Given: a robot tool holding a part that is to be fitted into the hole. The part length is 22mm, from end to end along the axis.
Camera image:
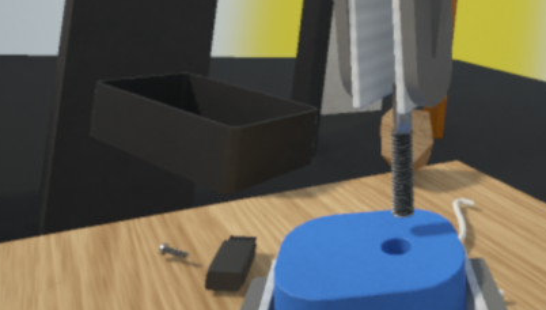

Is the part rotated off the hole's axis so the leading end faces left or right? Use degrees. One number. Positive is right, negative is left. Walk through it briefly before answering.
Leading end at [403, 213]
10 mm back along its center line: [402, 154]
If it were straight, that would be at [401, 156]
The difference has a component of 0.8 px right
At about 5.76 px/mm, that's 0.8 / 5.76 = 0.1 mm
Its tail end leans asin(0.1 / 10) = 1° that way, so its leading end points left
So: -1
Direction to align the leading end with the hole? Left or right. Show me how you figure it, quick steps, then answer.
Leading end at [403, 213], hole at [396, 245]
Gap along the axis ≈ 3.1 mm
Pushed straight in, it lands at [403, 232]
Its miss has a component of 7.0 px right
Scale that way ≈ 5.96 px/mm
Offset = 7.0 / 5.96 = 1.2 mm
So: Left
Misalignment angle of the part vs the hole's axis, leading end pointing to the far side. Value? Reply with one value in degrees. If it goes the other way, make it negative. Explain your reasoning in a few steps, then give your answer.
If it were straight, the part would be seen about 64° from end-on
It's seen about 70° from end-on
Its tail end leans 70 - 64 = 6° to the far side, so its leading end points to the near side
So: -6
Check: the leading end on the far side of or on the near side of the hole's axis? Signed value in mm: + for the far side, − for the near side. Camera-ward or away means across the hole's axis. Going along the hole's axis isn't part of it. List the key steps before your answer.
Leading end at [403, 213], hole at [396, 245]
Gap along the axis ≈ 3.1 mm
Pushed straight in, it lands at [403, 232]
Its miss has a component of 13.3 px to the far side
Scale that way ≈ 3.2 px/mm
Offset = 13.3 / 3.2 = 4.2 mm
So: 4.2
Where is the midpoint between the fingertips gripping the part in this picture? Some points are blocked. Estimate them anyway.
[399, 100]
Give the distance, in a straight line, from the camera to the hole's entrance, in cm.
8.8 cm
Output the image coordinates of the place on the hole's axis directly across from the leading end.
[396, 226]
